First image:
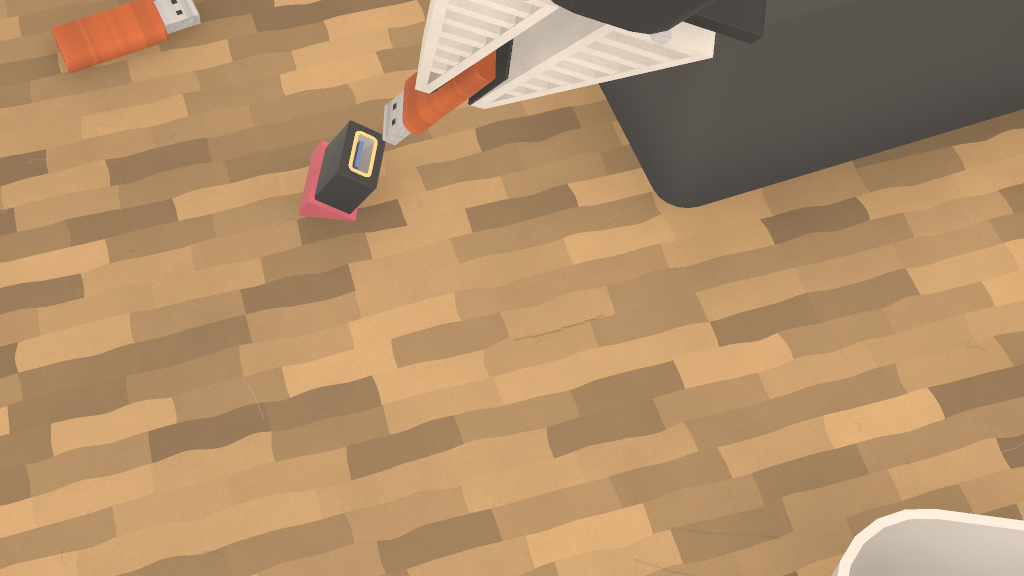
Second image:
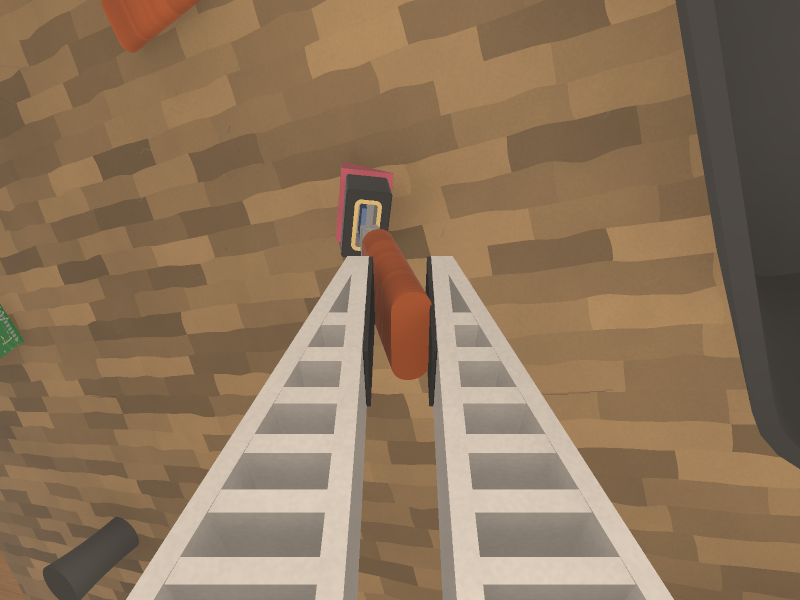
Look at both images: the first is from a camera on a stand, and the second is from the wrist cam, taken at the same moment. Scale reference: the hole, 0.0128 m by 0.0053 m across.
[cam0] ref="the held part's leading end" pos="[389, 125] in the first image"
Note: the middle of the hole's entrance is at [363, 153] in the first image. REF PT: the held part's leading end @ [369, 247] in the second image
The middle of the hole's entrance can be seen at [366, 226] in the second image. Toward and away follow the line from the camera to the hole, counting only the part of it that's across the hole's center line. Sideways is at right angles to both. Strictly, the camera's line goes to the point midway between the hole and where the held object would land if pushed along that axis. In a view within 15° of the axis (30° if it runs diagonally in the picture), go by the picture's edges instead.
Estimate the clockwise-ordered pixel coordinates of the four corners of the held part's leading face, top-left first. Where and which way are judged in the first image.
[384, 105], [397, 111], [394, 146], [381, 140]

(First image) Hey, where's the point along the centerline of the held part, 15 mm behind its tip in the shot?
[419, 102]

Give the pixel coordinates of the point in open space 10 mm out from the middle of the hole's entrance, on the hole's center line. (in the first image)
[378, 137]

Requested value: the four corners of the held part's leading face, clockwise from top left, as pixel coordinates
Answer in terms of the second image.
[359, 225], [377, 224], [378, 268], [361, 269]

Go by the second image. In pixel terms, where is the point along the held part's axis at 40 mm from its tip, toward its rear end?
[404, 323]

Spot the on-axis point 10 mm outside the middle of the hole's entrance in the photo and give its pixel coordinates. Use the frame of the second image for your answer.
[367, 238]

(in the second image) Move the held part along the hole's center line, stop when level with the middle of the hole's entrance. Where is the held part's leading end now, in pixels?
[366, 225]

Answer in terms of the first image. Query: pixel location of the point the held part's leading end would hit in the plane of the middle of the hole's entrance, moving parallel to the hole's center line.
[363, 153]

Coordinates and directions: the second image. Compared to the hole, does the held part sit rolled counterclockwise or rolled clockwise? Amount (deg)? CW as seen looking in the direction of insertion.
counterclockwise, 7 deg
